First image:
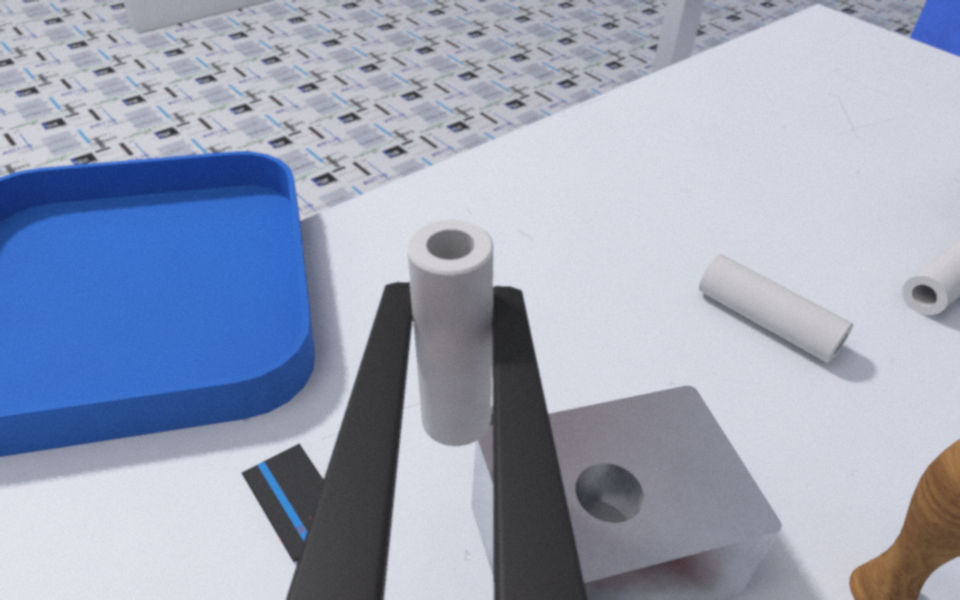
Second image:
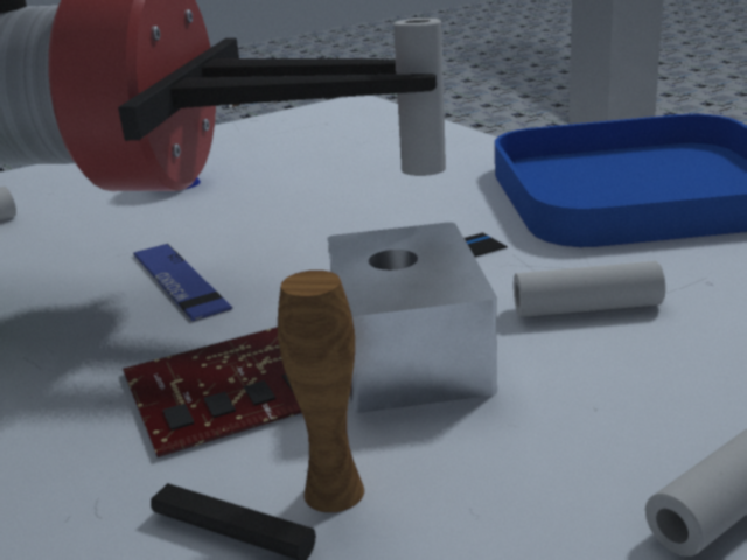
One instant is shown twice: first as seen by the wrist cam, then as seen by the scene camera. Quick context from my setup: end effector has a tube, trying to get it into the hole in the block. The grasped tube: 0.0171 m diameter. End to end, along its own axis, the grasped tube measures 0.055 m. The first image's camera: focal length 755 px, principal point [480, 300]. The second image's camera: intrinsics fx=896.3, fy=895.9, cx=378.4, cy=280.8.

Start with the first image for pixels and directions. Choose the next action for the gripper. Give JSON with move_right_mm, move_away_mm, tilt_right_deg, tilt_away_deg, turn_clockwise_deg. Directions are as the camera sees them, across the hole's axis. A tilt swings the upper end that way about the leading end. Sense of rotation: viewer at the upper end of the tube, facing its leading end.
{"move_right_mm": 40.9, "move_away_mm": 0.1, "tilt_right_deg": 3, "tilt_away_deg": 0, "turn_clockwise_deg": 0}
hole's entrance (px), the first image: [609, 492]
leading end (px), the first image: [456, 417]
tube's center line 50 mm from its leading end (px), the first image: [451, 262]
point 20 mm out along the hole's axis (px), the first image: [623, 445]
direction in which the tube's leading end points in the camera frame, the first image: [0.00, 0.73, 0.68]
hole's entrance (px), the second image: [393, 259]
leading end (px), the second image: [423, 169]
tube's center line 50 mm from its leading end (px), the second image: [417, 35]
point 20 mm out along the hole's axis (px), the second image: [389, 206]
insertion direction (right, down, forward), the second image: [0.07, 0.90, 0.43]
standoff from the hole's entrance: 1.94 cm
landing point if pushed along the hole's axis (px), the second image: [425, 216]
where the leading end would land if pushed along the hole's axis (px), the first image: [454, 463]
